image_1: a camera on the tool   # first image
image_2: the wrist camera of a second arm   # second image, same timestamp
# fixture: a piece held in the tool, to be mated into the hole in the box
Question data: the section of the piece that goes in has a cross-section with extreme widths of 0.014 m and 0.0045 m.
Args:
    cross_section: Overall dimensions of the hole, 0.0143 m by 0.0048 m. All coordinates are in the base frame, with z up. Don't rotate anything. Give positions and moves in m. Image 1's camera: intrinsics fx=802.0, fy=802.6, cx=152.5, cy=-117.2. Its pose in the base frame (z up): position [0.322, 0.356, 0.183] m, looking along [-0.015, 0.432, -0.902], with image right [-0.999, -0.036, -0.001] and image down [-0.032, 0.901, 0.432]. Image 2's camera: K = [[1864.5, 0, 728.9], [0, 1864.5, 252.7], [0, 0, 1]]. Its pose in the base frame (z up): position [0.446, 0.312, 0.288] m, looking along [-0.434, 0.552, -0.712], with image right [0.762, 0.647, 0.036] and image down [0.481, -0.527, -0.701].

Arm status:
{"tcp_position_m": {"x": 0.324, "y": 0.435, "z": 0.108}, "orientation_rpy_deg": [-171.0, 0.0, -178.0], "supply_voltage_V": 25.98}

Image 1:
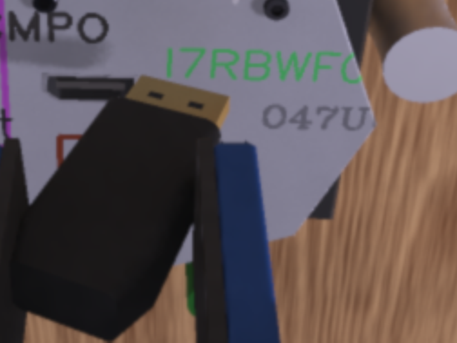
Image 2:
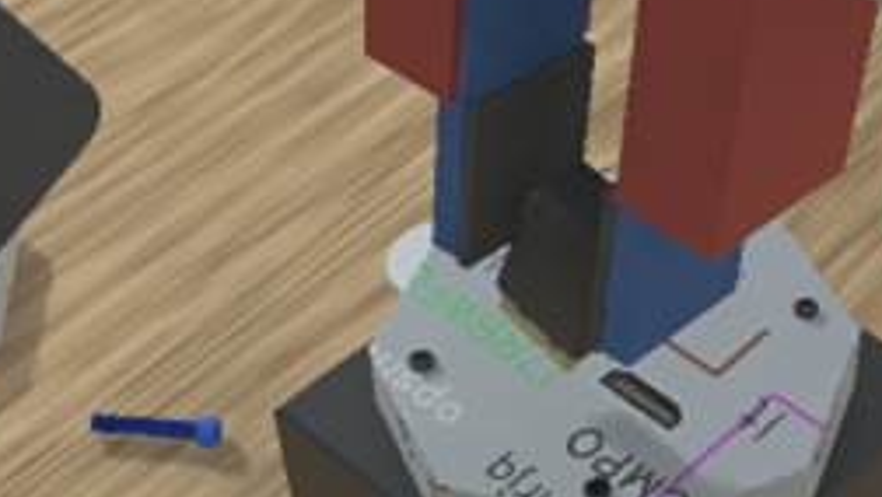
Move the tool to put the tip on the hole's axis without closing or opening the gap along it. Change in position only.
{"x": 0.015, "y": 0.005, "z": 0.000}
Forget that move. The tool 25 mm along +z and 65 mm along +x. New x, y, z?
{"x": 0.389, "y": 0.435, "z": 0.133}
